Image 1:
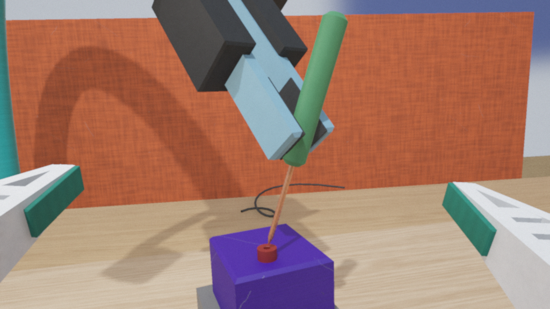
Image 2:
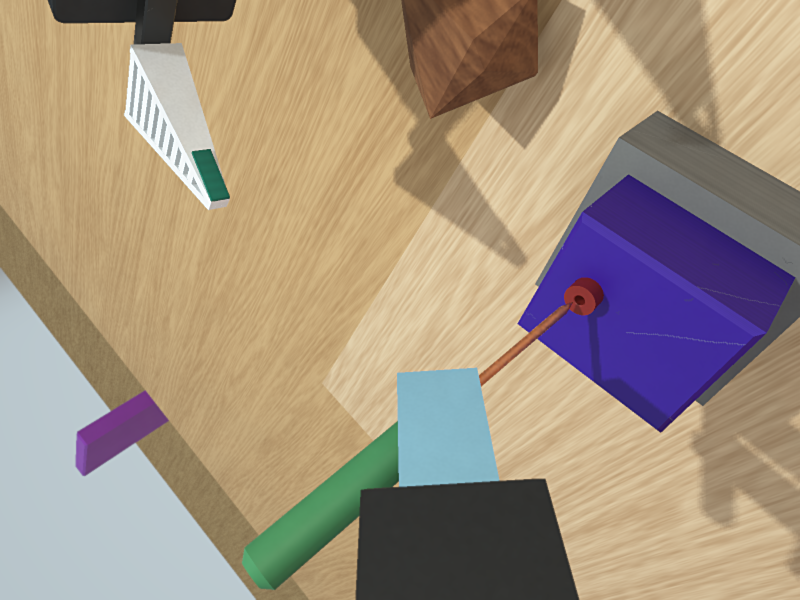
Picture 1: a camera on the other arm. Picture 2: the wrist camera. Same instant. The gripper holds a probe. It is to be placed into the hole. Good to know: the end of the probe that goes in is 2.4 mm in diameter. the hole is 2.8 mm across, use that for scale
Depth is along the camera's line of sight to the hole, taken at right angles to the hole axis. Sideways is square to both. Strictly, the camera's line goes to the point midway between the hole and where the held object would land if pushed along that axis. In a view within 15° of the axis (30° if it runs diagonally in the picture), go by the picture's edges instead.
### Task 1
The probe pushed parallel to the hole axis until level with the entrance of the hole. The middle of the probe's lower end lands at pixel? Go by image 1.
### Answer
[268, 248]
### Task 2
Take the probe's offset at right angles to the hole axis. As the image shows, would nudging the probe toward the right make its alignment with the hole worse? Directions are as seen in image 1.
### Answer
Yes
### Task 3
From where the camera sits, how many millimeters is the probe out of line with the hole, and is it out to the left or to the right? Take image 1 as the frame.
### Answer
0.7 mm, to the right
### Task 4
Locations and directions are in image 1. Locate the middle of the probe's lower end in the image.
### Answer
[268, 244]
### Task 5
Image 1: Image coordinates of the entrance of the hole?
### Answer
[266, 247]
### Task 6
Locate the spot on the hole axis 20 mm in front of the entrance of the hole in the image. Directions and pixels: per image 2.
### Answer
[541, 339]
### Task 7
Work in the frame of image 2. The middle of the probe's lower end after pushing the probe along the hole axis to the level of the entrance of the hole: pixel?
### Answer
[575, 299]
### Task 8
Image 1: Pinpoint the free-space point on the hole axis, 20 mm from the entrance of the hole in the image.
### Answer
[264, 202]
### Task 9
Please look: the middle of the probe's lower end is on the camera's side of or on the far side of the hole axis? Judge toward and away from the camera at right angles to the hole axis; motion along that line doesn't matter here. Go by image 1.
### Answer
camera's side
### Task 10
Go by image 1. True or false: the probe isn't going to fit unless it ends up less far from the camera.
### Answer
False
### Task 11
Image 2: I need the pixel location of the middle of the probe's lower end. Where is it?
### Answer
[572, 302]
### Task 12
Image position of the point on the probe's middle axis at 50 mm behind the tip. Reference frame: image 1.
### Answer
[302, 131]
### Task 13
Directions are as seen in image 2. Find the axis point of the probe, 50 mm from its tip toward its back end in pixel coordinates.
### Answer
[426, 426]
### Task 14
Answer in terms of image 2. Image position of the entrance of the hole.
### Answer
[579, 300]
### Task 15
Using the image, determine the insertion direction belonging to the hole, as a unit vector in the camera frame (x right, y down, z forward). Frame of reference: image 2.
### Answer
[0.63, -0.45, 0.63]
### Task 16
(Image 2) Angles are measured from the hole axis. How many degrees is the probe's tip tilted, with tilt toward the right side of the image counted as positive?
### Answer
3.9°
